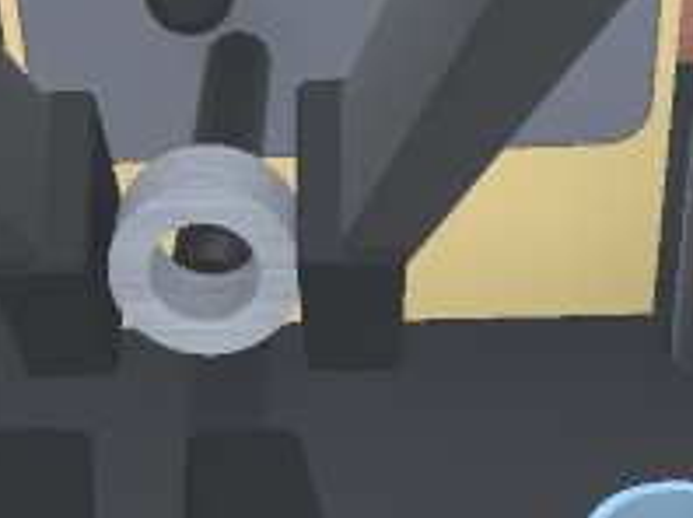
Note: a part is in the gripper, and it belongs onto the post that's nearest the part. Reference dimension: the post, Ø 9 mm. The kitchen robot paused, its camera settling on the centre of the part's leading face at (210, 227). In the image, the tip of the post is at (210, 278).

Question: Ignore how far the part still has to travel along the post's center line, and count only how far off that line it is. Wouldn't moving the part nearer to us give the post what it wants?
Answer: No

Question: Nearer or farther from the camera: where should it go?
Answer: farther

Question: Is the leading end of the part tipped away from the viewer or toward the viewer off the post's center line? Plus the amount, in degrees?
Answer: 0°

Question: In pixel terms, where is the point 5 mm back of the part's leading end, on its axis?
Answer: (207, 251)

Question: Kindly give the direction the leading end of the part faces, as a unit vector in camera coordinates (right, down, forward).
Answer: [0.10, -0.58, 0.81]

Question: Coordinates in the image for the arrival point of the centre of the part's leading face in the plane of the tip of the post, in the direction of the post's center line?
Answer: (211, 221)

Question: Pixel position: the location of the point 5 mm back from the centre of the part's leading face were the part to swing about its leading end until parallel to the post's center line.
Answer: (207, 251)
